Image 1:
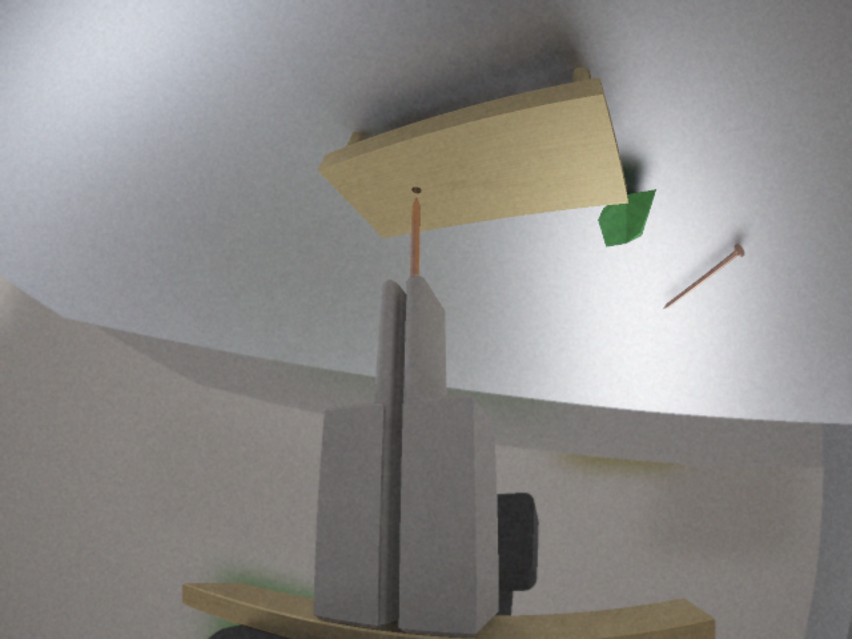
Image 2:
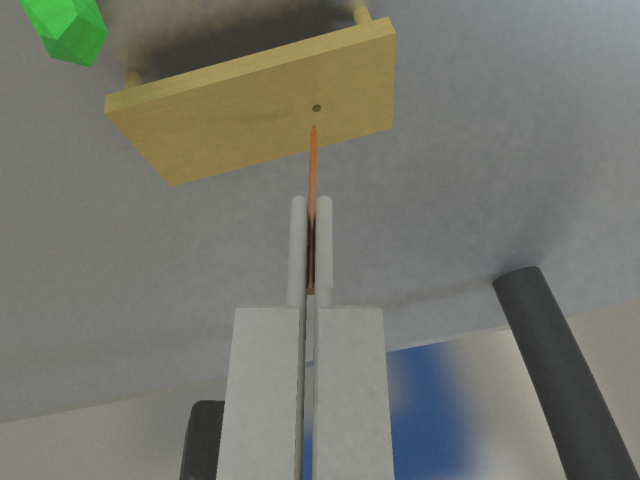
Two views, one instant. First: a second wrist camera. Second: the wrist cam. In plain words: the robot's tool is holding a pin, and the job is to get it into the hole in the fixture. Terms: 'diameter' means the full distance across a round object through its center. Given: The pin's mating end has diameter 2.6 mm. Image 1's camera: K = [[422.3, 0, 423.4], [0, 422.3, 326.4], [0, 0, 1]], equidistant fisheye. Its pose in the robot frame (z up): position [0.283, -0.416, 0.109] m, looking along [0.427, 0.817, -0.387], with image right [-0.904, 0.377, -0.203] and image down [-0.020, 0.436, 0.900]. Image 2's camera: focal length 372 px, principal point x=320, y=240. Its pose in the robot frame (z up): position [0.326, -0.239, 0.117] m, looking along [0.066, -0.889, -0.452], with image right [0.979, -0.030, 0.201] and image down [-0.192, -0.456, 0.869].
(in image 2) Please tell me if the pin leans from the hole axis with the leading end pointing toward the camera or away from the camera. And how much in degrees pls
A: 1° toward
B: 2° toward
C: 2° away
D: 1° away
C
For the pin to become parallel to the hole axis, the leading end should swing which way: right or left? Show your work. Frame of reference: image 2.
Leading end at x=313, y=124
50 mm back along its center line: x=311, y=259
If it were straight, that would be at x=348, y=256
The difference has a component of 37.0 px left
At about 3.61 px/mm, that's 37.0 / 3.61 = 10.2 mm
Its tail end leans asin(10.2 / 50) = 12° that way, so its leading end points right
=> Left
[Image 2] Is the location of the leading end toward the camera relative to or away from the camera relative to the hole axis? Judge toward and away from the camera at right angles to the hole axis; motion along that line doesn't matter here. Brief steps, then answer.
Image 2: leading end at x=313, y=124, hole at x=316, y=108
Image 1: leading end at x=416, y=197, hole at x=416, y=190
Let g be the gap along the axis, d the offset away from image 2's camera, and s the offset to the right in image 2
s ≈ -2.4 mm
In image 2 it looks 4.8 mm out along the axis: 0.7 g + 0.72 d + 0.01 s = 4.8
In image 1 it looks 2.1 mm out along the axis: 0.76 g - 0.47 d + 0.44 s = 2.1
Solving: g = 5.2 mm, d = 1.7 mm
=> Away
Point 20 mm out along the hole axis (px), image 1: x=402, y=240
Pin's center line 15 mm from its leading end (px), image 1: x=415, y=234
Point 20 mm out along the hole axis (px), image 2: x=329, y=153
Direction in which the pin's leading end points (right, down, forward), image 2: [0.01, -0.89, 0.46]
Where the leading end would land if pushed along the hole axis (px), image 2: x=311, y=113
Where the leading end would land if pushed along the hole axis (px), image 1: x=420, y=185
